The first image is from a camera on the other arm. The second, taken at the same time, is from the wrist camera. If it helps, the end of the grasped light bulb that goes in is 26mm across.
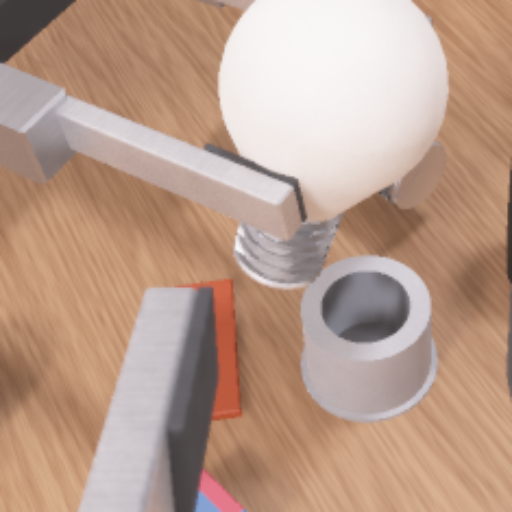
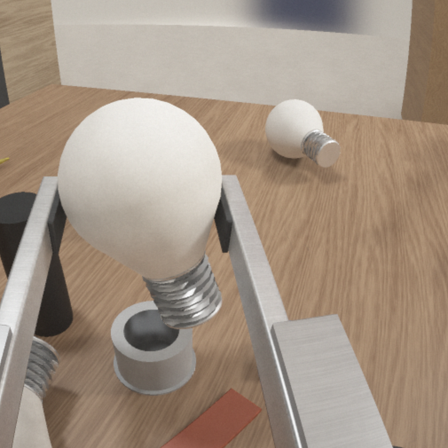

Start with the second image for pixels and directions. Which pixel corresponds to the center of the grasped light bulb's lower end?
(192, 309)

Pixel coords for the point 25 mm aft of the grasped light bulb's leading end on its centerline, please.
(172, 259)

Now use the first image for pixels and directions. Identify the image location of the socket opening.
(365, 306)

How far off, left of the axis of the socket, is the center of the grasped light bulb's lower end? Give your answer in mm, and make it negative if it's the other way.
23.3

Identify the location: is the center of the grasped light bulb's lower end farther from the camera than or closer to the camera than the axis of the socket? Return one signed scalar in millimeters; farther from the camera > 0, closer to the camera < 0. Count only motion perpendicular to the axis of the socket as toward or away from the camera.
-4.2

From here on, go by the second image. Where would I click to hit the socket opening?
(151, 329)

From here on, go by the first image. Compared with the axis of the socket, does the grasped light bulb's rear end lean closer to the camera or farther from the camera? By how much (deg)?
6.0° farther

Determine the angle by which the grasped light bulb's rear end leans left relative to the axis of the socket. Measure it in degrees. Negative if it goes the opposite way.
-19.1

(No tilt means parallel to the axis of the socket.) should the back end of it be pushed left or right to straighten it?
left

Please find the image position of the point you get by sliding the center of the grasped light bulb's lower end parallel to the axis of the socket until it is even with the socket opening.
(287, 326)

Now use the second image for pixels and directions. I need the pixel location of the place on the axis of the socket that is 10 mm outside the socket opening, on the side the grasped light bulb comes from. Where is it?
(150, 316)

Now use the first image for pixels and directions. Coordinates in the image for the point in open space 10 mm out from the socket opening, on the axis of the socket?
(364, 284)

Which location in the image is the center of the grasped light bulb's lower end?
(277, 257)

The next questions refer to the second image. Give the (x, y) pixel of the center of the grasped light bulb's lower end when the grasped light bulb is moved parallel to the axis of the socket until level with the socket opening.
(192, 352)

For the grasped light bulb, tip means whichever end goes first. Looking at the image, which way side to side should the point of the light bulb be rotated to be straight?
Left
